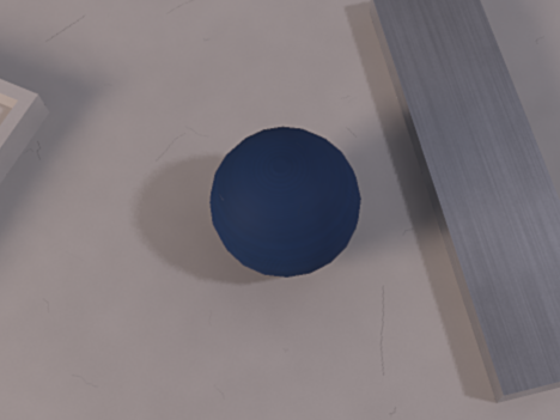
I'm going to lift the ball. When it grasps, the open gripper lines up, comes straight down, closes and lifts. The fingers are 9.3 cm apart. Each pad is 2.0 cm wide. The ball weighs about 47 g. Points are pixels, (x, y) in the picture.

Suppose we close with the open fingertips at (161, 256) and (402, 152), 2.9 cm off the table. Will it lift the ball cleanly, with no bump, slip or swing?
Yes.
